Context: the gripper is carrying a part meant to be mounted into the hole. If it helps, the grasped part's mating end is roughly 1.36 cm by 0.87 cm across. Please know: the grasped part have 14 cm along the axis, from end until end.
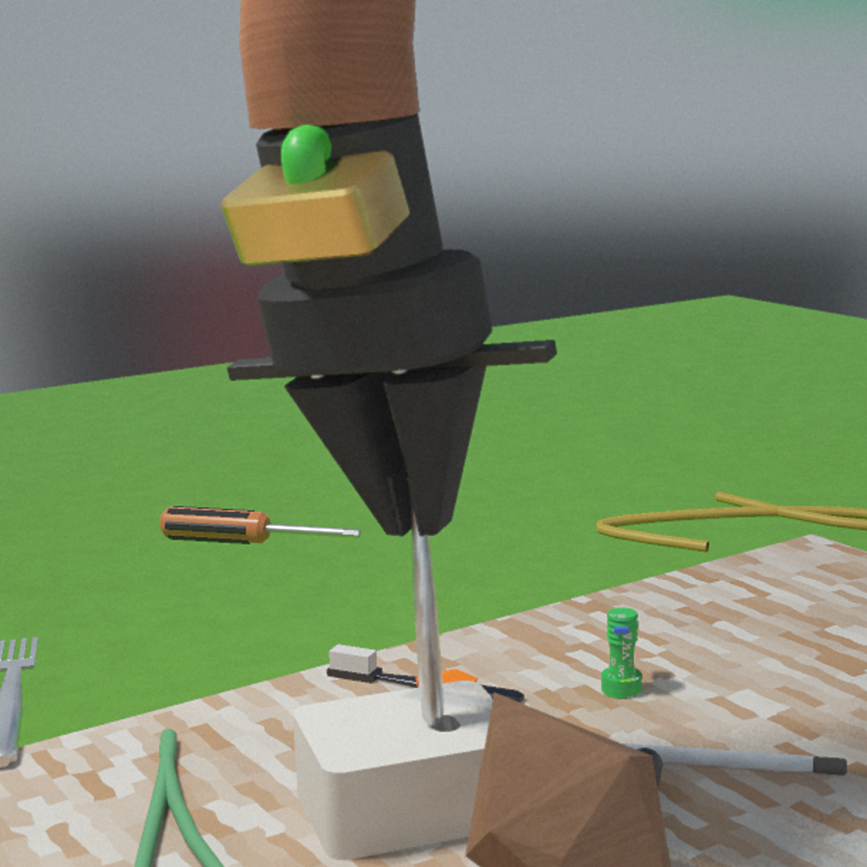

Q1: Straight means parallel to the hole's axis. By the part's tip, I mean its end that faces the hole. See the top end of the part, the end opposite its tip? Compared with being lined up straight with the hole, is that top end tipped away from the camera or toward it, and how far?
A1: Away from the camera, 6 degrees.

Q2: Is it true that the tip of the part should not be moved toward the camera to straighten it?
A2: Yes

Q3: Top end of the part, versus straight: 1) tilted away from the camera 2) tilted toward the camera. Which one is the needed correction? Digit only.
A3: 2

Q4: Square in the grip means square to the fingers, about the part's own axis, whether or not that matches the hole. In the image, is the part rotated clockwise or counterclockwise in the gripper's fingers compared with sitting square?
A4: counterclockwise

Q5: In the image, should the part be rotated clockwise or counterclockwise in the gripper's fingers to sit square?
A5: clockwise

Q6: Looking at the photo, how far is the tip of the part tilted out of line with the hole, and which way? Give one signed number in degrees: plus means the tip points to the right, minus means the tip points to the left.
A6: 3°

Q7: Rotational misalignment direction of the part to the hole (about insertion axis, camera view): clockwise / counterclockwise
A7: clockwise

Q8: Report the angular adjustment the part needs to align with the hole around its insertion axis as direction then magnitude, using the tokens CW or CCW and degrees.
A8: CCW 23

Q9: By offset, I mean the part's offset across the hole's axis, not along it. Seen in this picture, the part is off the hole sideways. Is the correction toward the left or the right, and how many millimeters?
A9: Toward the right, 4.0 mm

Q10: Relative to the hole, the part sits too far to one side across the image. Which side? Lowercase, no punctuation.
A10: left

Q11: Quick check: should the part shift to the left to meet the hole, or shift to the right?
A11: It should shift to the right.
